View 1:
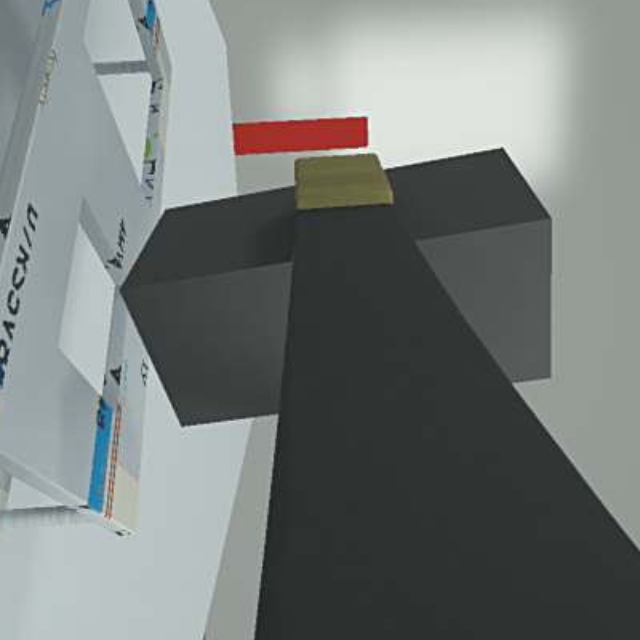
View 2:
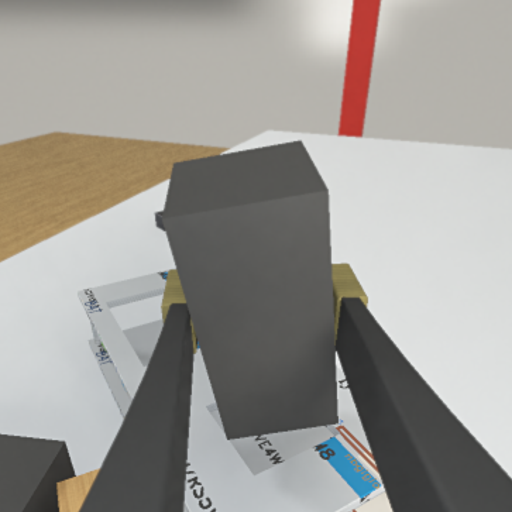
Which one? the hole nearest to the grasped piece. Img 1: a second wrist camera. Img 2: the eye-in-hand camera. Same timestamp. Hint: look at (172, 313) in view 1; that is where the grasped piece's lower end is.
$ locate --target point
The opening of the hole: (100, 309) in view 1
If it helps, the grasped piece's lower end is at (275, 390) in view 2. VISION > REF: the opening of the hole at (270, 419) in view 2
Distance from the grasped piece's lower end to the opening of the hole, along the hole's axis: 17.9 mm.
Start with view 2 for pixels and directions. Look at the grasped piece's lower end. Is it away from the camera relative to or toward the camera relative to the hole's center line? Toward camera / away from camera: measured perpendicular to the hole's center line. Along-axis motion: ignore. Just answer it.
Toward
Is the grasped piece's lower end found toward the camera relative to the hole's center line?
Yes
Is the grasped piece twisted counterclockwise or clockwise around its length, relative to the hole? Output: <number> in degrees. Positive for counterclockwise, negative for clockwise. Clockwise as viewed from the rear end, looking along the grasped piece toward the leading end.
-27
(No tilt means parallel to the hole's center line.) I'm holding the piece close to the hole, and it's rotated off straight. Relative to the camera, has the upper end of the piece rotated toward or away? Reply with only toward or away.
toward
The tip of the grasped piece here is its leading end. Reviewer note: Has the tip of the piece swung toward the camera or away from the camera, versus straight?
The tip has swung 6° away from the camera.
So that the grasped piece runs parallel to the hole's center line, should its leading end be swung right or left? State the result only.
Left
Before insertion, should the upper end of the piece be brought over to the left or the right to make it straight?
right
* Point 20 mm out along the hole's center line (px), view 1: (182, 304)
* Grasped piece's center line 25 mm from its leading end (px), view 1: (271, 298)
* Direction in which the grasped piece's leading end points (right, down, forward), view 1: [-0.98, 0.15, 0.13]
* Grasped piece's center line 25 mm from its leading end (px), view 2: (267, 341)
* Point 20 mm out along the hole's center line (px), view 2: (272, 381)
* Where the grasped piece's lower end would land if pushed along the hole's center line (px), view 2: (274, 423)
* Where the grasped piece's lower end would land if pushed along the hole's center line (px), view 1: (99, 318)
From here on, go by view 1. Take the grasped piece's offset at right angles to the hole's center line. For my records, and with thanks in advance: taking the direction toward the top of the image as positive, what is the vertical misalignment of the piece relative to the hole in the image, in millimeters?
-2.2 mm
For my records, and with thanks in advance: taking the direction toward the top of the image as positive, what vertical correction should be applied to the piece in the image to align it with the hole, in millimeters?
+2.2 mm
